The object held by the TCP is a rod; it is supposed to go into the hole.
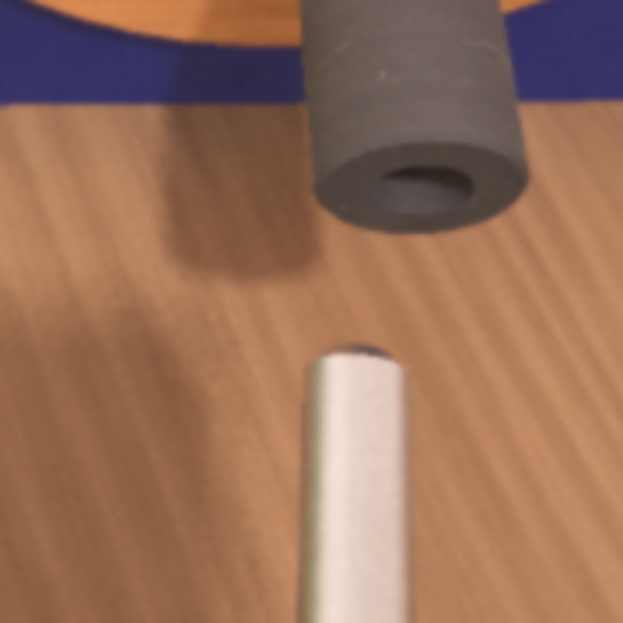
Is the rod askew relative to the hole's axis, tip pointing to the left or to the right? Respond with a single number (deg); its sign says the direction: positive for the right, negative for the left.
5.4

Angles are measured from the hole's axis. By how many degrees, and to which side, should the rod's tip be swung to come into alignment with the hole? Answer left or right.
5.4 degrees, left

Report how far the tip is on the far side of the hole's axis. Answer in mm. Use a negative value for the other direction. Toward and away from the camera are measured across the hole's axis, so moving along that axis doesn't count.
-2.3

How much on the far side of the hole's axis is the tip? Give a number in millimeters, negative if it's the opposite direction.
-2.3
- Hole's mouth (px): [421, 190]
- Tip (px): [357, 357]
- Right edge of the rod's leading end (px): [392, 358]
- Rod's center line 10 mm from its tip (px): [356, 541]
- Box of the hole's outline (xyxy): [368, 165, 475, 214]
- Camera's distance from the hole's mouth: 10.8 cm
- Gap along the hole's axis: 11.2 mm
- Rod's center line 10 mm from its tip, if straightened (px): [374, 542]
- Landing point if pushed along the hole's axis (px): [340, 178]
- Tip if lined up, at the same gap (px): [444, 368]
